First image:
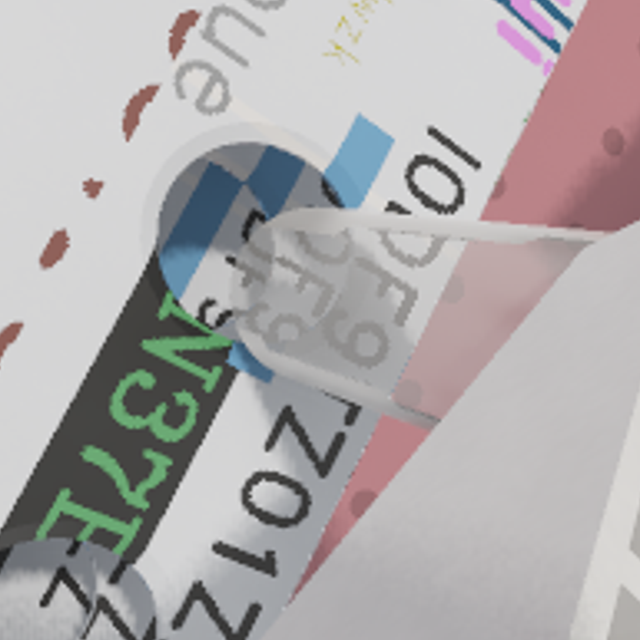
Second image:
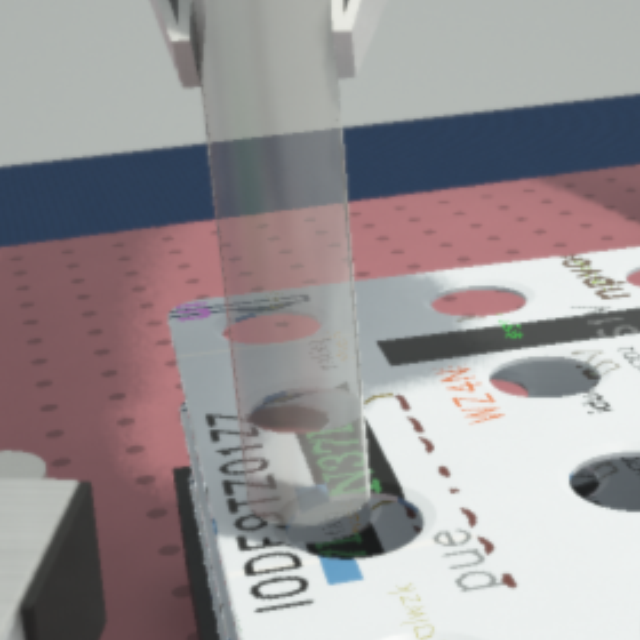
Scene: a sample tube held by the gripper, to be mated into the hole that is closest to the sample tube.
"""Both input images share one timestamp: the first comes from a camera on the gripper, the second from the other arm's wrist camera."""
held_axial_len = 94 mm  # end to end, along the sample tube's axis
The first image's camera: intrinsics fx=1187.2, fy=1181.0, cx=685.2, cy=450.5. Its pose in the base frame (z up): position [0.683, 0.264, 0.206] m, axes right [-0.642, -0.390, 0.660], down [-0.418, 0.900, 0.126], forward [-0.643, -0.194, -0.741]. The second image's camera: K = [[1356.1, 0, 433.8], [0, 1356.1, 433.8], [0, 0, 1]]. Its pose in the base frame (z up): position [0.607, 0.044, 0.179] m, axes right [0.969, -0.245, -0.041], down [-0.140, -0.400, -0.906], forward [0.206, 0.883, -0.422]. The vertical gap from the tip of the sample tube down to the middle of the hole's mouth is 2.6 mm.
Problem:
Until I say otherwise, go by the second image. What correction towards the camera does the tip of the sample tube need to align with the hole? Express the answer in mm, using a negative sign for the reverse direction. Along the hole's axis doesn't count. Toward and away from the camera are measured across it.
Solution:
1.6
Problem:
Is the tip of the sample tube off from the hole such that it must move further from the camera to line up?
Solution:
no
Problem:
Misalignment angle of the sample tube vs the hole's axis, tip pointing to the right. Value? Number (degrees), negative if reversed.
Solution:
0
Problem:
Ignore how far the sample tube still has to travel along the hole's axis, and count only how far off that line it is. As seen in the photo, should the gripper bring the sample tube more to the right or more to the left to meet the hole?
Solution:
It should bring it more to the right.
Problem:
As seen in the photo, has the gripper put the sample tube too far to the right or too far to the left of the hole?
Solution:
It has put it too far to the left.
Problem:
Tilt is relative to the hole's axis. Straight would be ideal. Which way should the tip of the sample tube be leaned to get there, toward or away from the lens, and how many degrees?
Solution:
Away from the lens, 4°
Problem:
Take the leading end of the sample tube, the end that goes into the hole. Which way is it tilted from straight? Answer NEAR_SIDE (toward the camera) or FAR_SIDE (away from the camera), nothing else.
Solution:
NEAR_SIDE
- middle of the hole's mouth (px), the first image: (264, 244)
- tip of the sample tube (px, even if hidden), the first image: (315, 295)
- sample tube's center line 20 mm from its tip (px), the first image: (392, 313)
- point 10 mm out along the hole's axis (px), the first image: (302, 244)
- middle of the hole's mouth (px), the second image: (354, 518)
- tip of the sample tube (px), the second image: (309, 503)
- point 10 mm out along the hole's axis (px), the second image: (350, 463)
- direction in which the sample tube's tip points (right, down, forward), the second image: [0.05, 0.93, 0.35]
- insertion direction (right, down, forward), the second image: [0.04, 0.91, 0.42]
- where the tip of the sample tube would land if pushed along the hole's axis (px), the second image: (311, 517)
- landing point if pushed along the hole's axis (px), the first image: (305, 294)
